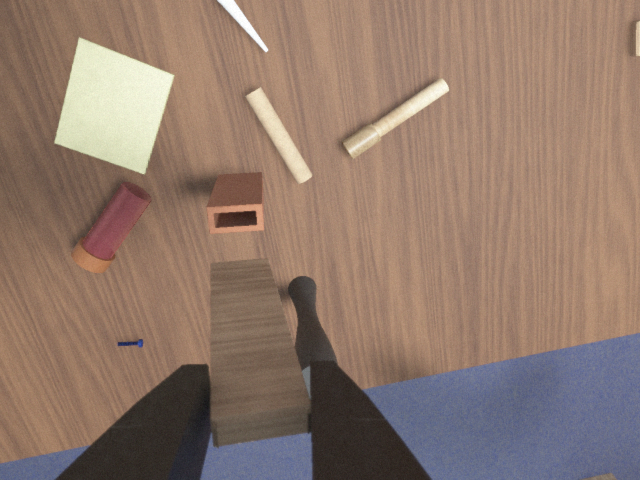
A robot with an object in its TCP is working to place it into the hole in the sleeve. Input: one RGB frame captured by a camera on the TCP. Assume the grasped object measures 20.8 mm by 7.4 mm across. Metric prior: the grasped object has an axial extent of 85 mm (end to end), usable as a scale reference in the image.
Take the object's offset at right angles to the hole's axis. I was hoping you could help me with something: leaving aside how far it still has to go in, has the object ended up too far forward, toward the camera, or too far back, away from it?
forward

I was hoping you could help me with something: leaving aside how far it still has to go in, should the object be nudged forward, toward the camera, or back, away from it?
back

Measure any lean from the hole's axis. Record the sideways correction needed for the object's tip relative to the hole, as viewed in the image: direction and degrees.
Right, 5°

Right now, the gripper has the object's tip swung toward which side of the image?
Left

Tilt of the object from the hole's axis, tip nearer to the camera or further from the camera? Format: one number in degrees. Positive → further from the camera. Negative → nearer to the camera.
1

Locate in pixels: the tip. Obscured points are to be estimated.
[240, 268]

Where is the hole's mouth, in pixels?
[235, 219]

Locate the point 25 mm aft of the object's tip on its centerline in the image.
[244, 298]

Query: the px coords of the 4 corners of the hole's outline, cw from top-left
[213, 213], [256, 210], [257, 225], [215, 228]

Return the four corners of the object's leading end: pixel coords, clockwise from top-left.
[212, 262], [266, 258], [267, 273], [213, 278]

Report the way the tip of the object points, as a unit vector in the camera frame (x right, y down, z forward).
[-0.20, -0.33, 0.92]

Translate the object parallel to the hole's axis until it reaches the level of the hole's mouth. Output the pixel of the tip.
[246, 211]

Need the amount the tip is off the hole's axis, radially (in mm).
7
